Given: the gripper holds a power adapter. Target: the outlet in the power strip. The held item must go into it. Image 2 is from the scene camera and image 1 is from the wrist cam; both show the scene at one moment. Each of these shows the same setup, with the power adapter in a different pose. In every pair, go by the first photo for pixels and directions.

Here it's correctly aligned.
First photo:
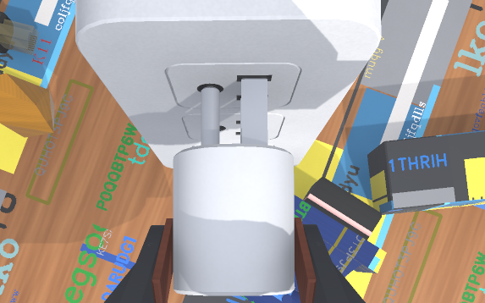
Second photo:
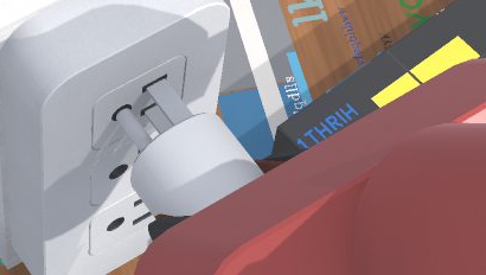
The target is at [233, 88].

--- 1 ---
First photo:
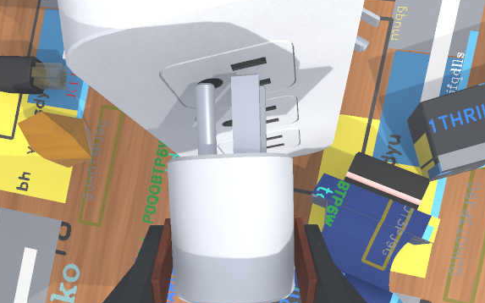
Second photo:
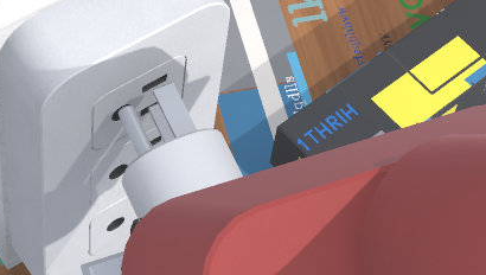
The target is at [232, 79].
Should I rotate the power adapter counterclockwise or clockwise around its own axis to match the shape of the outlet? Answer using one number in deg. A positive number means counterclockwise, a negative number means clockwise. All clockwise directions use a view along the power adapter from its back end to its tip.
-2
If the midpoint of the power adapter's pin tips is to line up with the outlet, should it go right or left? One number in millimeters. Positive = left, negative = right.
-1.1
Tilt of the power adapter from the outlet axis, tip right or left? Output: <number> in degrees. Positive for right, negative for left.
7
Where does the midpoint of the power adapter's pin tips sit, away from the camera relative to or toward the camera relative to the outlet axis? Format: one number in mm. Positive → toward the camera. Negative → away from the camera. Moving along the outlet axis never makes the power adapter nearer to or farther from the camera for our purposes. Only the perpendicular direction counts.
5.5
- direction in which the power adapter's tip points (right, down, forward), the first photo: [-0.04, -0.99, -0.14]

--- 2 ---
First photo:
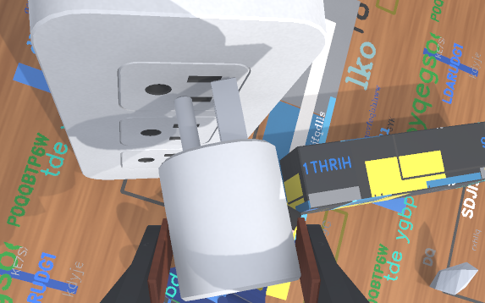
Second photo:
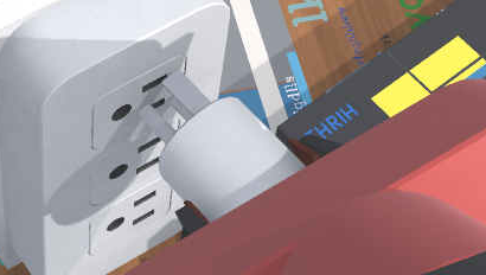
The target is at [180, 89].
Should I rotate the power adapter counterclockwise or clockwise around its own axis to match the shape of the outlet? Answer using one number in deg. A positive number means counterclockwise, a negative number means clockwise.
-14
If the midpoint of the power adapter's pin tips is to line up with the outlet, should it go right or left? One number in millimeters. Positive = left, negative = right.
6.0
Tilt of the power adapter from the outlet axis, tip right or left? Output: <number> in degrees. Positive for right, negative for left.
-5
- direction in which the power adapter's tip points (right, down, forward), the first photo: [-0.18, -0.98, 0.08]

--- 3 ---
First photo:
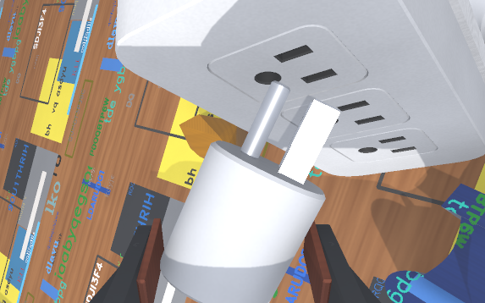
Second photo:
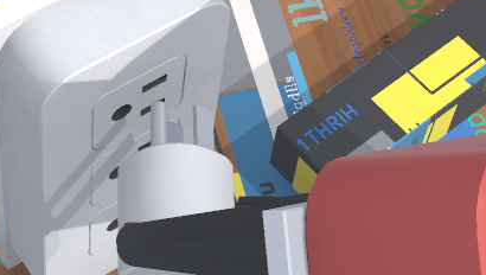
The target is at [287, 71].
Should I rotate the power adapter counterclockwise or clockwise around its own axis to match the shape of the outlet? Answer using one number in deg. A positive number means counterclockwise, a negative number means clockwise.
37
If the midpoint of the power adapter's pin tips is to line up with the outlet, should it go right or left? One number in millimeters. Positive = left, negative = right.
4.1
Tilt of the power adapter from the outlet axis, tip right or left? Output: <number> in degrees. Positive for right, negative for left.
26
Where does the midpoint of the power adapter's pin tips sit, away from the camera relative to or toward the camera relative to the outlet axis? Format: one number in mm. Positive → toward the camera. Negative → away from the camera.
5.5
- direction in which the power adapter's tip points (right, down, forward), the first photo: [0.42, -0.86, -0.30]

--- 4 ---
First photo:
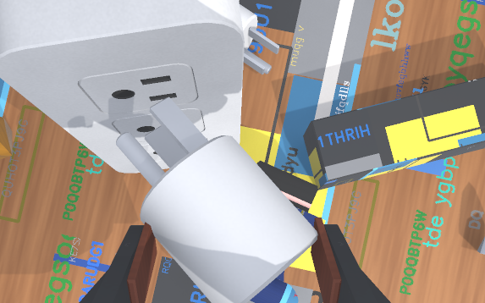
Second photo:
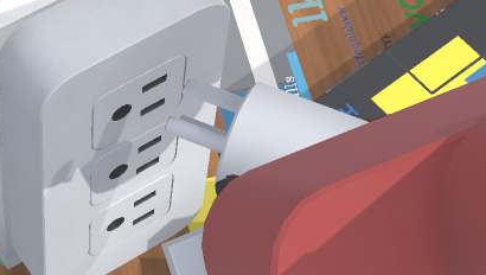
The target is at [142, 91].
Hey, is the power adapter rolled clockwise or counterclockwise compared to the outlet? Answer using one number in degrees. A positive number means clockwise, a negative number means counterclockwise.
23
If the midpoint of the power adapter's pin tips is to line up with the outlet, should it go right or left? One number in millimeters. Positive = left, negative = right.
-2.0
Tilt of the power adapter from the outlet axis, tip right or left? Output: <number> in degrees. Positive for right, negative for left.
-32
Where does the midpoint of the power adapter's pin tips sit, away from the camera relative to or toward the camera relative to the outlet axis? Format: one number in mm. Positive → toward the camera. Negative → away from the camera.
16.6
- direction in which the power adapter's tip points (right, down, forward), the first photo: [-0.65, -0.75, 0.07]

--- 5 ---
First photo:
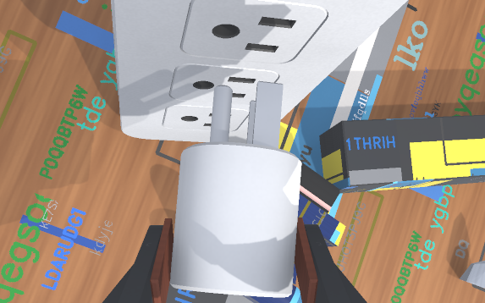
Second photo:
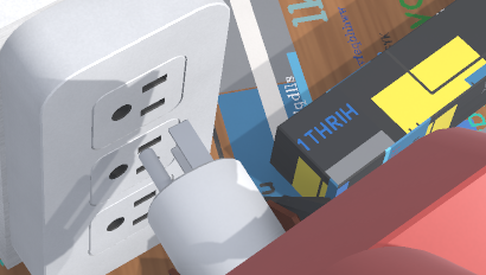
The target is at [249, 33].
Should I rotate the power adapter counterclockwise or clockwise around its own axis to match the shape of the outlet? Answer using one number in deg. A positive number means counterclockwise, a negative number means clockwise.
-7
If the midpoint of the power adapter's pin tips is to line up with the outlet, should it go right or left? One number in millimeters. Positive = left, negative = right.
-0.8
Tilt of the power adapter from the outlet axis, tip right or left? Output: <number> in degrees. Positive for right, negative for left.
5
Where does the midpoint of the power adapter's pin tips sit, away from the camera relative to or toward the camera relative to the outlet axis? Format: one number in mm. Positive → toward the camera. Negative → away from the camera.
-5.3
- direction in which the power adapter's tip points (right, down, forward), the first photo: [0.08, -1.00, 0.05]
